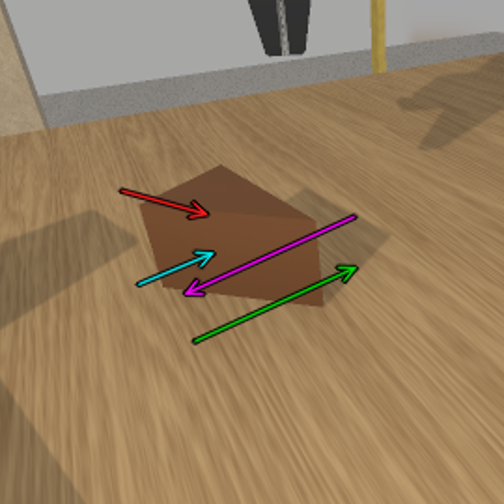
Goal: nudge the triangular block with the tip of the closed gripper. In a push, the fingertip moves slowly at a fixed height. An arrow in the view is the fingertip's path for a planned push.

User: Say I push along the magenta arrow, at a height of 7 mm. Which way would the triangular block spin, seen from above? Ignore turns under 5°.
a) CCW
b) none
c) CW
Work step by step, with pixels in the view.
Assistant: The push goes from [354, 216] to [186, 293].
In the view, it goes mostly left.
The center of mass is at [231, 236]. Projected to the push's height, it's at [235, 259].
The push's line passes below the center of mass.
Pushing left, below the center of mass, turns it clockwise.
Answer: c
